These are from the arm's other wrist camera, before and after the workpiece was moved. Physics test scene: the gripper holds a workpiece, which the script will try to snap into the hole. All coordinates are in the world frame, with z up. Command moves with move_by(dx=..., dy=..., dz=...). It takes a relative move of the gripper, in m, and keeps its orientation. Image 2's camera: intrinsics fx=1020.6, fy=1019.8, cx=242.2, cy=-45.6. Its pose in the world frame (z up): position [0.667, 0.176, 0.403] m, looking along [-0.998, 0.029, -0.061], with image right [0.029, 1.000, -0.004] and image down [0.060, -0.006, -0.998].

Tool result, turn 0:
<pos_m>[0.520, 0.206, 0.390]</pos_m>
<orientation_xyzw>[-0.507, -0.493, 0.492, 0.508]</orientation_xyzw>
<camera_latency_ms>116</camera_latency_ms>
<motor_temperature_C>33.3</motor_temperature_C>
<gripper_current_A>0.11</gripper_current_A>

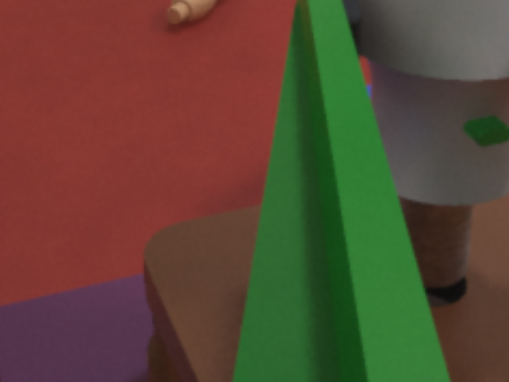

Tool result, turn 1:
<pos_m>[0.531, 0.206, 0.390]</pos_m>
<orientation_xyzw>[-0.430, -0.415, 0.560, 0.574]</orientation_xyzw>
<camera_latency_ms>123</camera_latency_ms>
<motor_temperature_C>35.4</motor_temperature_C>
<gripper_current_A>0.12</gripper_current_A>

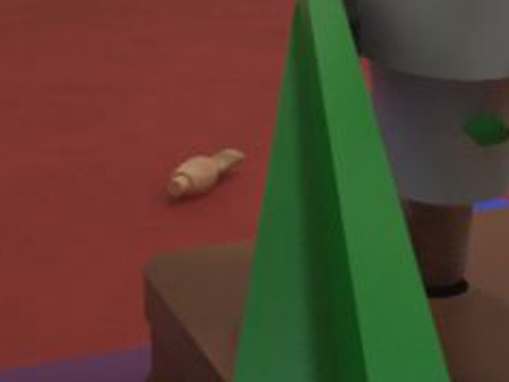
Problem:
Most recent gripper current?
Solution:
0.12 A
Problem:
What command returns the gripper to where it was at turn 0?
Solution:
move_by(dx=-0.011, dy=0.000, dz=0.000)
